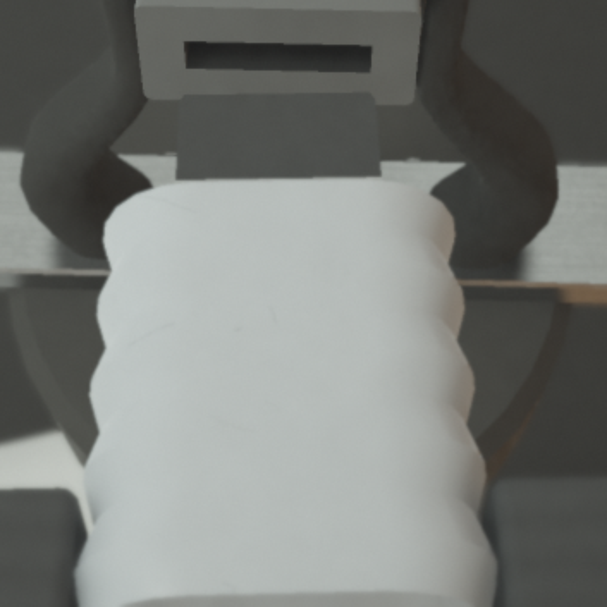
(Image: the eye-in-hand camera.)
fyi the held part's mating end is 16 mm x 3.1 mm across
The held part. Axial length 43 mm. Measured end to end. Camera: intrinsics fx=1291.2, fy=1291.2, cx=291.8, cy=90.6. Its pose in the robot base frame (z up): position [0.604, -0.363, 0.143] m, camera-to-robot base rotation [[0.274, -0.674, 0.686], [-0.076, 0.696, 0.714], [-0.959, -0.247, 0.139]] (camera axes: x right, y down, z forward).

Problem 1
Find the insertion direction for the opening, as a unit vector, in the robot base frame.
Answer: [0.97, 0.00, 0.24]

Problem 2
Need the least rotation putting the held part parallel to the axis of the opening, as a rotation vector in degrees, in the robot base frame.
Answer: [-1, 3, 3]

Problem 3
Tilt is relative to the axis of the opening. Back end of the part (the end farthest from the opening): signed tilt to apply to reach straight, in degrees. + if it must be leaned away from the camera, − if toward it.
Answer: -3°

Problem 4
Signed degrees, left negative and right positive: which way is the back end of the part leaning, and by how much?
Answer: +3°

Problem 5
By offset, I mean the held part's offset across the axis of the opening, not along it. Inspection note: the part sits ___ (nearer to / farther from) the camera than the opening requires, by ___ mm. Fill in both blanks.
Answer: Nearer to, 1 mm

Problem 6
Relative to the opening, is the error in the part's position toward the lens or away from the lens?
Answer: Toward the lens

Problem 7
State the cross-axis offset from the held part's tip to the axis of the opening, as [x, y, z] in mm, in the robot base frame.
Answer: [0.0, 1.0, 0.1]

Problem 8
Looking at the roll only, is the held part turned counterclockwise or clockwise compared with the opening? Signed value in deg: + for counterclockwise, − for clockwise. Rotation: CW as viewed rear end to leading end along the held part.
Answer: 0

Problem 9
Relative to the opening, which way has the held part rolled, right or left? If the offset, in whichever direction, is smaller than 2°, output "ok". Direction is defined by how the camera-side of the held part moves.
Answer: ok
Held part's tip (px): [277, 105]
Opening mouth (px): [277, 57]
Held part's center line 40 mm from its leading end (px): [286, 589]
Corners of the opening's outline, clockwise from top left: [183, 41], [372, 45], [370, 72], [185, 68]
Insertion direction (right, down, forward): [0.03, -0.71, 0.70]
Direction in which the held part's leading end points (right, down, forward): [-0.02, -0.75, 0.66]
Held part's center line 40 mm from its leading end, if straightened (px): [250, 575]
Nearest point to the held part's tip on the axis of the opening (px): [274, 112]
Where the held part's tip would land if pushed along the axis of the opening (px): [280, 49]
